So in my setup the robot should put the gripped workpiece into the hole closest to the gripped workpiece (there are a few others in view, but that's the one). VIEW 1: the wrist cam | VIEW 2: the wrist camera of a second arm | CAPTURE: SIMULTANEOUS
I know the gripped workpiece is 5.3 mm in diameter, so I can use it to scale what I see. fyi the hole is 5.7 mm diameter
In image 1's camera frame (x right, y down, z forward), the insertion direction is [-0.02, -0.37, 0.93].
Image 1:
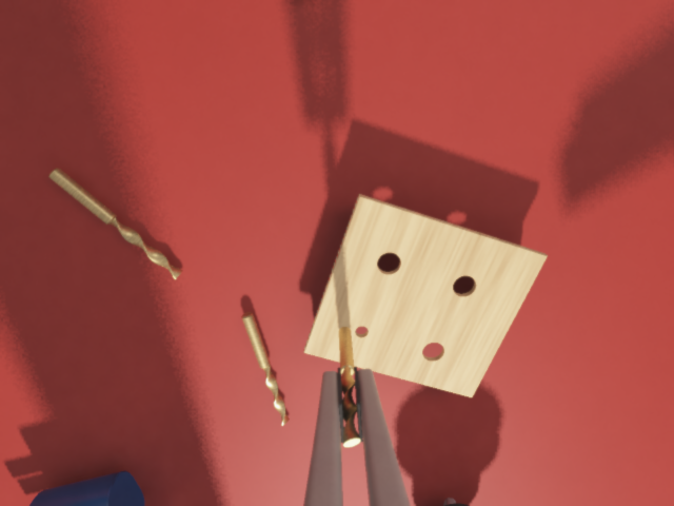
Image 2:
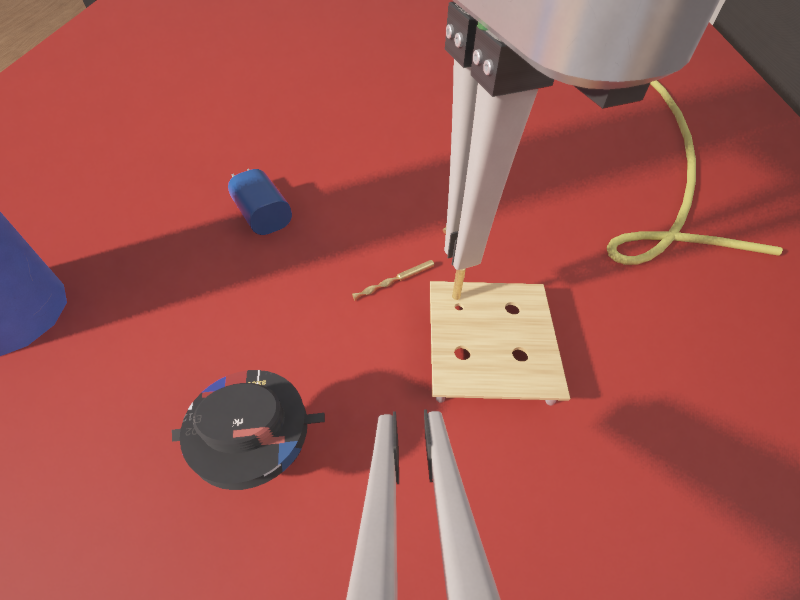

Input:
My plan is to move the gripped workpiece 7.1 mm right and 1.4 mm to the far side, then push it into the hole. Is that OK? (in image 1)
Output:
Yes. It's already straight, so go ahead.
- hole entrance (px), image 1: (361, 331)
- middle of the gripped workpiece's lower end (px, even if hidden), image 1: (344, 331)
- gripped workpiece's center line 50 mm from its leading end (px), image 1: (350, 413)
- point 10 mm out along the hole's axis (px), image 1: (363, 345)
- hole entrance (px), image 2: (459, 306)
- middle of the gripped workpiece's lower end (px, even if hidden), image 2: (456, 297)
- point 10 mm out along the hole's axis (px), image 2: (461, 296)
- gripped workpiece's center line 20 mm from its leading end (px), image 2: (459, 275)
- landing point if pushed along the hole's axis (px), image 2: (456, 297)
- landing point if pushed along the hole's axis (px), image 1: (344, 330)
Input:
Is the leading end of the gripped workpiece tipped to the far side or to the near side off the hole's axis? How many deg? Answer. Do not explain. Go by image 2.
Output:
0 deg
